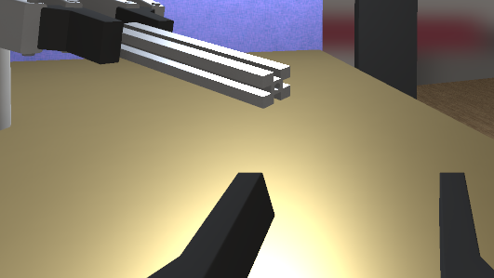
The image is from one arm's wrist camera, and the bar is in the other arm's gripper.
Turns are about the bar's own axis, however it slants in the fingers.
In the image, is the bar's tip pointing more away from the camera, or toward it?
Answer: toward
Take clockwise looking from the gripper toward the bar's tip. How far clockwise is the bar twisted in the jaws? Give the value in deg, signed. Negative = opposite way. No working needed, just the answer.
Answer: 9
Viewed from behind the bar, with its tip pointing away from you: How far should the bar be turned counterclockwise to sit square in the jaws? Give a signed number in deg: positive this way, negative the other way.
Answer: 9
